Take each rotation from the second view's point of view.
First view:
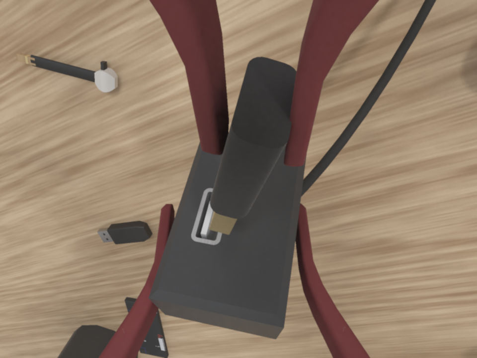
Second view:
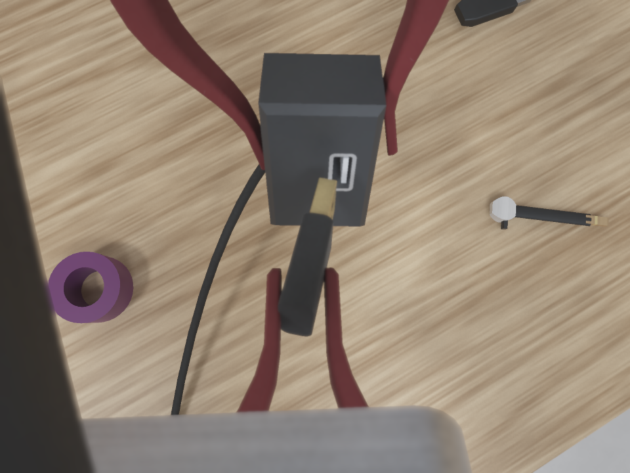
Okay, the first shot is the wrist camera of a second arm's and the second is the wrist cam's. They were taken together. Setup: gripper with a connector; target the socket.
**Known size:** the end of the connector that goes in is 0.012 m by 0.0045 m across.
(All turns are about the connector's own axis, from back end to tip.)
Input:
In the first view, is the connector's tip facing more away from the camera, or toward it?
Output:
away

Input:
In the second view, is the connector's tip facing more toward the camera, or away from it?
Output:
away
